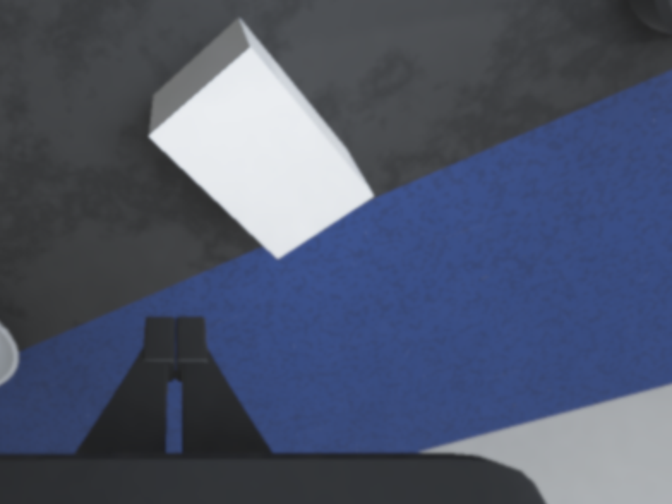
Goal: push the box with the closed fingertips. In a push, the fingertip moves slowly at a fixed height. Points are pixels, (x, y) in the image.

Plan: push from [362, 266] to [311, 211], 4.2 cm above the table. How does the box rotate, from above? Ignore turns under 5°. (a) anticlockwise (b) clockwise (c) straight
c
